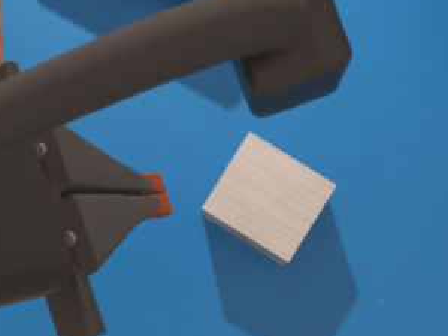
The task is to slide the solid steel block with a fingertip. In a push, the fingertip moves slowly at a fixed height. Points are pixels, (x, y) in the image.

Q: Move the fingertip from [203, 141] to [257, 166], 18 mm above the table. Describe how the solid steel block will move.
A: It slides, and turns clockwise by about 15° (seen from above).
